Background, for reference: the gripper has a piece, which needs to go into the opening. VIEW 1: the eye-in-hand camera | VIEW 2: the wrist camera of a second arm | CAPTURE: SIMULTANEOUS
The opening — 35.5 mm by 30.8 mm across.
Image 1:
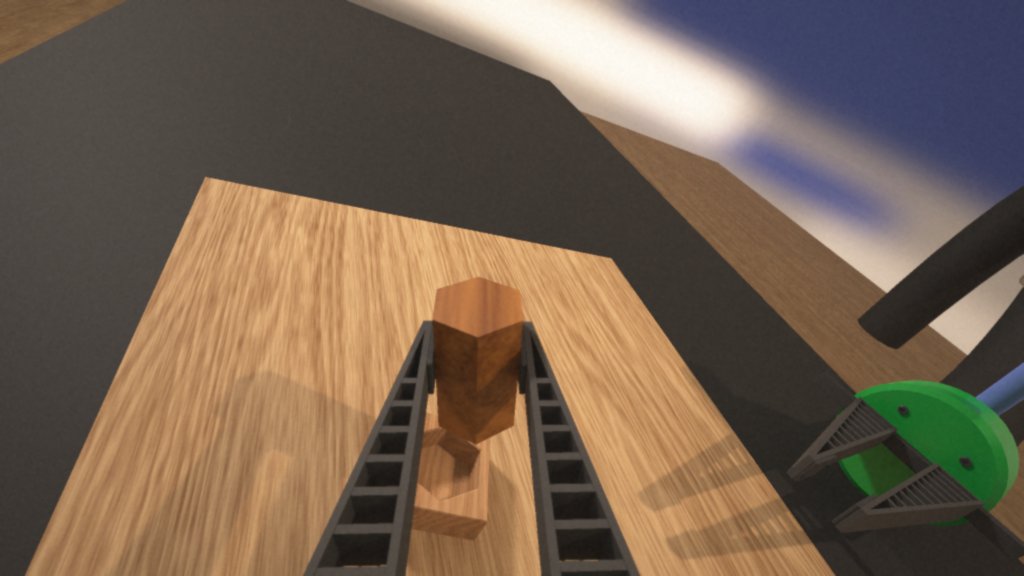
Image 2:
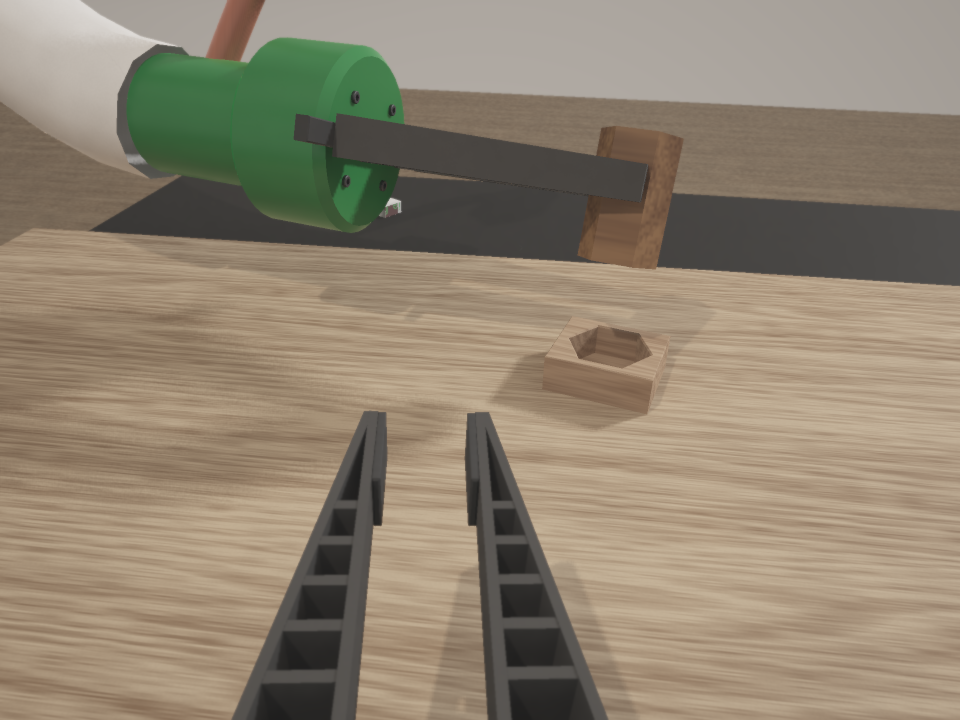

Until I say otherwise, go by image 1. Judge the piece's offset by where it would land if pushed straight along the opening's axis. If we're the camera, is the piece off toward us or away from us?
toward us

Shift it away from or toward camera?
Away

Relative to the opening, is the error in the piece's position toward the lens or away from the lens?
Toward the lens

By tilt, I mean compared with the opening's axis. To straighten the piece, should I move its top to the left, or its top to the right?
Top to the right

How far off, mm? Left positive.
-0.8 mm

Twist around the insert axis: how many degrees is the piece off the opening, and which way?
2°, counterclockwise
